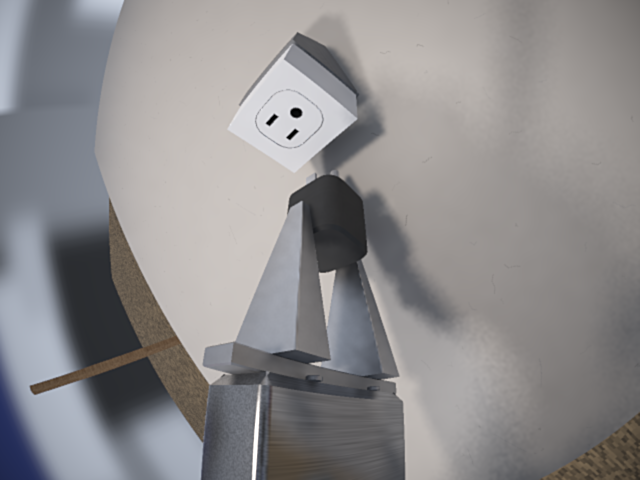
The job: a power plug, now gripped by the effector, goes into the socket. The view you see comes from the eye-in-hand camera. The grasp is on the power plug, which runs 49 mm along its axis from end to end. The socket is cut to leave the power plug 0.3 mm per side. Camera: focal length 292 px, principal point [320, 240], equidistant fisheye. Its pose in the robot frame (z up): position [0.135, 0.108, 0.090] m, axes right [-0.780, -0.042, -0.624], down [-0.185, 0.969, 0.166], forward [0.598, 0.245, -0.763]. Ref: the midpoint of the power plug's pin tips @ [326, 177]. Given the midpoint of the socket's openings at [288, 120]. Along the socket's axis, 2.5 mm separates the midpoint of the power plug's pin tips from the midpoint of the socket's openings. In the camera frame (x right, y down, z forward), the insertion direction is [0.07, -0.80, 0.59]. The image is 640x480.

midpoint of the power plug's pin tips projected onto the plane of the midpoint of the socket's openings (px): [326, 174]

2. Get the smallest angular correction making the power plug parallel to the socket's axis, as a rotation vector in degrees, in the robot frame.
[1, 2, -1]

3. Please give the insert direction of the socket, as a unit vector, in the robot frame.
[0.45, -0.64, -0.63]
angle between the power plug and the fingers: 0°
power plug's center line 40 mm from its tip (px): [325, 236]
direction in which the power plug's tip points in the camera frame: [0.02, -0.81, 0.59]

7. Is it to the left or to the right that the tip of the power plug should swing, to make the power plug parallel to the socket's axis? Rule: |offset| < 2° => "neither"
right

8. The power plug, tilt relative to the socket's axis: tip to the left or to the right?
left

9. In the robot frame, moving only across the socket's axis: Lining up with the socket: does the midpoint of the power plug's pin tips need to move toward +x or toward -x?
+x

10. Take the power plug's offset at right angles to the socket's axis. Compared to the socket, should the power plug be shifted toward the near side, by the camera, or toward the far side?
Toward the near side, 30.7 mm.

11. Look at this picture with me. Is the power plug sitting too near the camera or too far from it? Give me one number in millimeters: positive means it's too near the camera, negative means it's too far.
-30.7 mm

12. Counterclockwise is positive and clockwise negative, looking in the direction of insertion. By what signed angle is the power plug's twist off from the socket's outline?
-9°

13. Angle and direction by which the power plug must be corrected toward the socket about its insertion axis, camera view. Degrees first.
9° counterclockwise
